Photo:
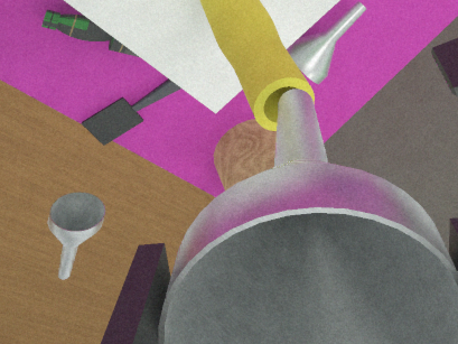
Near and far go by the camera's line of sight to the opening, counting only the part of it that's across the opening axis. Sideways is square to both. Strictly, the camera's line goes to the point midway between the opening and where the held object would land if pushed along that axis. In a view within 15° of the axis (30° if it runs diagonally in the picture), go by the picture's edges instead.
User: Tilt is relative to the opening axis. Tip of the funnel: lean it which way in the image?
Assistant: Left

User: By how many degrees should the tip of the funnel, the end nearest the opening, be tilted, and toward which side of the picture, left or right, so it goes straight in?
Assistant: 11° to the left

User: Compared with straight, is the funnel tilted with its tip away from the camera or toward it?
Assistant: It's tilted with its tip away from the camera.

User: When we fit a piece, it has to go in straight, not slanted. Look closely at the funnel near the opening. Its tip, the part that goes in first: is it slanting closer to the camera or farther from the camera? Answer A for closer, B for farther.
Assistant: B

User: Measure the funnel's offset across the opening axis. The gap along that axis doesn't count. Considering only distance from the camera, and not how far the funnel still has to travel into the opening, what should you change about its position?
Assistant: Move it farther from the camera

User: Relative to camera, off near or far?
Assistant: Near

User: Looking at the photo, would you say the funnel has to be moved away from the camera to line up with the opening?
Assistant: Yes
